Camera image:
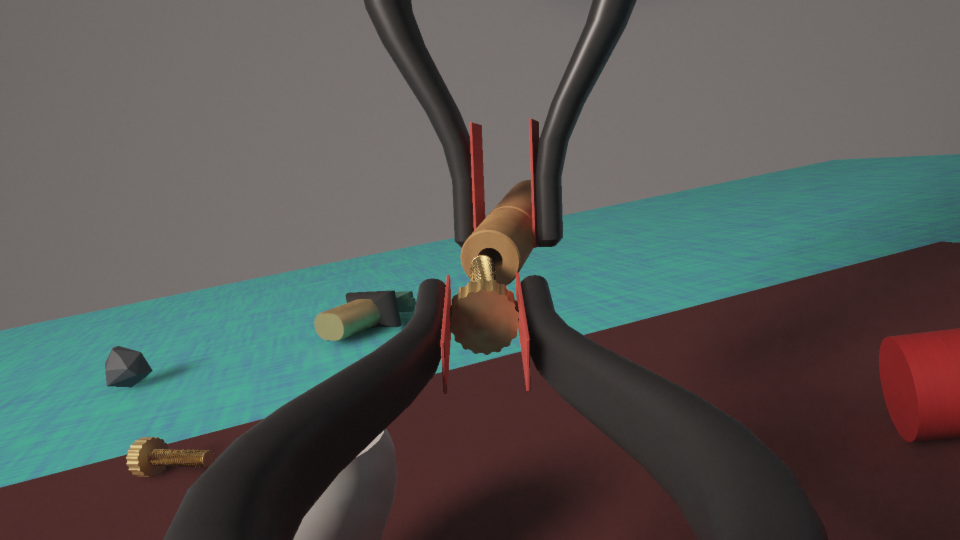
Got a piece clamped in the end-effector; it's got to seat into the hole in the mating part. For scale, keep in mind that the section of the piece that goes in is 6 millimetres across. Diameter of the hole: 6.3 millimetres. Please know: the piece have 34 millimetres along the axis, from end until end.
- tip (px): (482, 265)
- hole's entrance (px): (490, 260)
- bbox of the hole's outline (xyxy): [477, 247, 502, 272]
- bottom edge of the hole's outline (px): (489, 272)
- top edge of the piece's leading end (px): (482, 254)
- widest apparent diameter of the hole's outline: 26 px
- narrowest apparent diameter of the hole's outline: 24 px
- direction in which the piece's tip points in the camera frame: [-0.01, -0.34, 0.94]
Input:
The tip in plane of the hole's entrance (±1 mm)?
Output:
yes
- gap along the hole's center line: 1 mm
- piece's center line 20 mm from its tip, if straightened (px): (459, 297)
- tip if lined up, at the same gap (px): (489, 261)
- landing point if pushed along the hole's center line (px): (483, 264)
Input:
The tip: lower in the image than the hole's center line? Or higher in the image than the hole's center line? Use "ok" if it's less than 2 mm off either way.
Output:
ok
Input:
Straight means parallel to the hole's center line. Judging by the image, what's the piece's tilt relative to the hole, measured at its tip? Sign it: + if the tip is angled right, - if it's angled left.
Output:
-15°
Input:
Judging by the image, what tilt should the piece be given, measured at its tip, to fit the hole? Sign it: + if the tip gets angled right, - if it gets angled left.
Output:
15°
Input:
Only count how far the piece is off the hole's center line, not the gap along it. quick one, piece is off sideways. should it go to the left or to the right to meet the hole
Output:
to the right
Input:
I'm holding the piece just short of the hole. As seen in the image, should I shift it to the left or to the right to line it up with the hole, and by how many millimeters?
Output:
To the right, 2 mm
